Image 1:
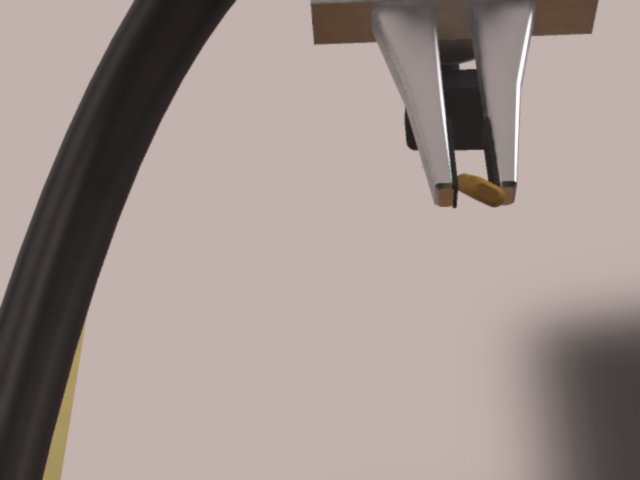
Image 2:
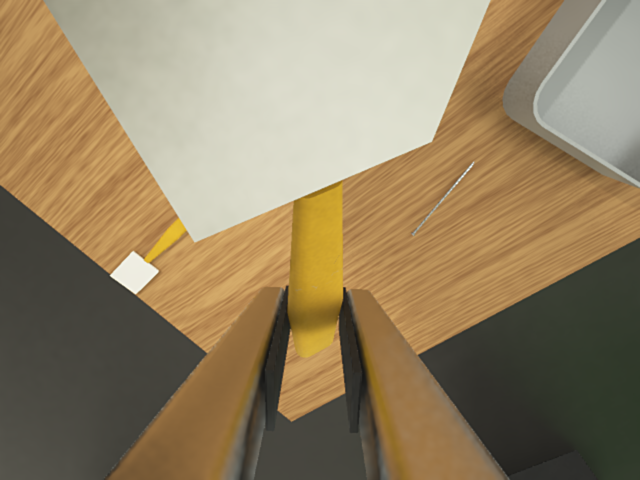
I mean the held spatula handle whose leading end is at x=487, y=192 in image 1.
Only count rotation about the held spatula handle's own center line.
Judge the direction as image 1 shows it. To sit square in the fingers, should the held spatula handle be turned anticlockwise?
Yes

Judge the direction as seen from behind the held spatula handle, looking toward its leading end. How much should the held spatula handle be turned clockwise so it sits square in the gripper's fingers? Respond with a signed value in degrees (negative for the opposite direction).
+30

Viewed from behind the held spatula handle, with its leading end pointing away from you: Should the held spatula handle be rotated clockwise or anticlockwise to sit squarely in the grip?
Clockwise

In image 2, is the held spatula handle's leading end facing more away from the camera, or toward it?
Away

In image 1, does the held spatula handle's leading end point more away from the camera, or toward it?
Toward

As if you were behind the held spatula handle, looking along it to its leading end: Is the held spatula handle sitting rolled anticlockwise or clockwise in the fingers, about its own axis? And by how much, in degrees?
Anticlockwise, 30 deg
